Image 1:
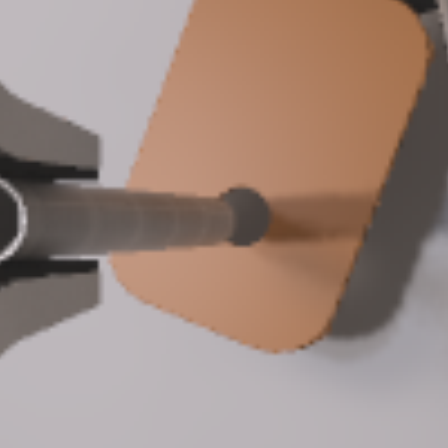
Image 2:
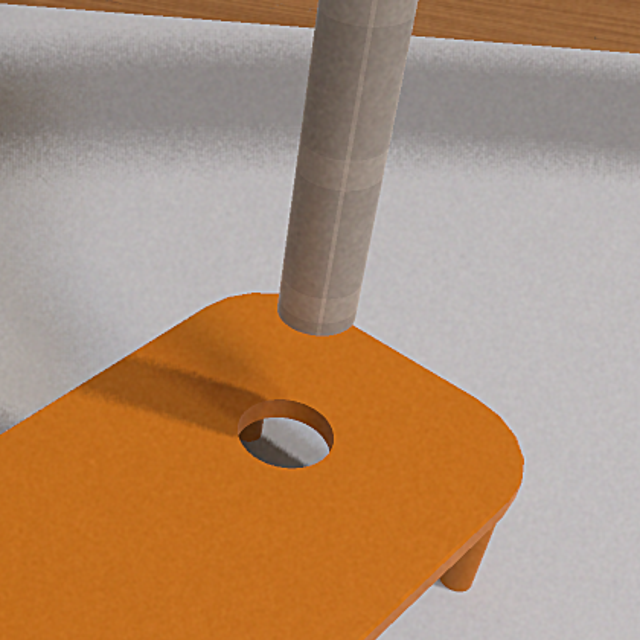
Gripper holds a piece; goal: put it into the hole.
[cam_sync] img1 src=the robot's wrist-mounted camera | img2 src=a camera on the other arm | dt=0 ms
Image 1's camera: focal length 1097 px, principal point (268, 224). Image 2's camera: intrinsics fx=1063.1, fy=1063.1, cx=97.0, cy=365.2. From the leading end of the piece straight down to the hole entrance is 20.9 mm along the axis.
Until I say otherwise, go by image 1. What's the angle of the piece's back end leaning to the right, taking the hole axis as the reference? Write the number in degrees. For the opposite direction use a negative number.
+1
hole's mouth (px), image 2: (285, 432)
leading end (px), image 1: (211, 221)
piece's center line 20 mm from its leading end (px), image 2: (339, 172)
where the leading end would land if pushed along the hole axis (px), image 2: (295, 427)
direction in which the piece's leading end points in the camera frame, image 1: [0.20, 0.00, 0.98]
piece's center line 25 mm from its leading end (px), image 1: (176, 221)
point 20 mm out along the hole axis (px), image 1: (217, 214)
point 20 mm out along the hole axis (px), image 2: (304, 321)
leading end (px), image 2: (316, 311)
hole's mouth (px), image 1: (241, 216)
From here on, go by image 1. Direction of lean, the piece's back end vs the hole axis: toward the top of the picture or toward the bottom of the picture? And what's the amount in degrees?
down, 1 degree
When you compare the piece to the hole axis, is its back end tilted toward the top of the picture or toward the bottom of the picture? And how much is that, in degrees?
down, 1 degree
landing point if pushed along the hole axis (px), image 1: (237, 223)
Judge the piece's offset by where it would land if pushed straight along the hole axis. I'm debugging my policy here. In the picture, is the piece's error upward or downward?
Downward
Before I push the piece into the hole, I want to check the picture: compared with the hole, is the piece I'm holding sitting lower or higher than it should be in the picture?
lower
